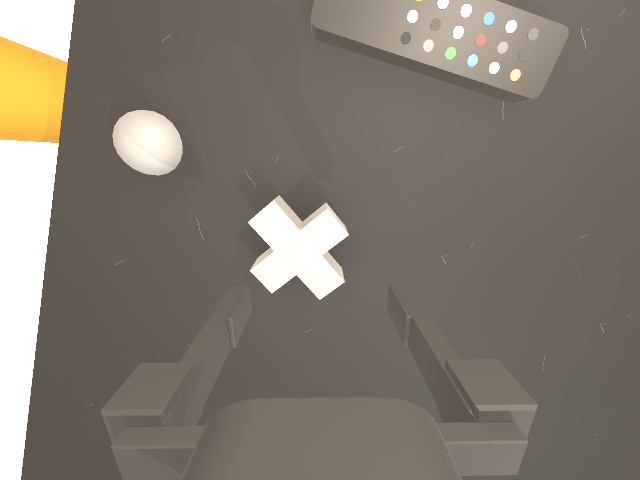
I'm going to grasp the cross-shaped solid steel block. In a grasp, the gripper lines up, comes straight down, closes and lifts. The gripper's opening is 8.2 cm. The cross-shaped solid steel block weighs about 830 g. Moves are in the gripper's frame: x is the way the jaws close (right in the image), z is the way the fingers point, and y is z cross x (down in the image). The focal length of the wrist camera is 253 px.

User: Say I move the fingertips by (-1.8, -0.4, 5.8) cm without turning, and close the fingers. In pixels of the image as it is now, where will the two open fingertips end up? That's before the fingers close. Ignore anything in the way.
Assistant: (246, 256) and (347, 255)

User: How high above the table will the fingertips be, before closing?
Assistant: 2.4 cm

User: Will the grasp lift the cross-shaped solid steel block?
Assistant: Yes

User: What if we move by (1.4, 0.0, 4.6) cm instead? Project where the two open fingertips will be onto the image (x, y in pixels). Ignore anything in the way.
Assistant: (284, 266) and (390, 265)

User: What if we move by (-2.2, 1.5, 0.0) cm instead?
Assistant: (217, 319) and (350, 317)

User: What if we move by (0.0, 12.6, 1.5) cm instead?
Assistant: (269, 426) and (371, 424)

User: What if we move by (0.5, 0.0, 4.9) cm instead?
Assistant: (273, 265) and (377, 264)

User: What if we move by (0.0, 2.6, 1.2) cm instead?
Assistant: (258, 322) and (379, 320)

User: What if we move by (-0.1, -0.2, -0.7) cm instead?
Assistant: (245, 301) and (389, 299)

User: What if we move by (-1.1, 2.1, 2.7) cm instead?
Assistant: (247, 304) and (360, 302)
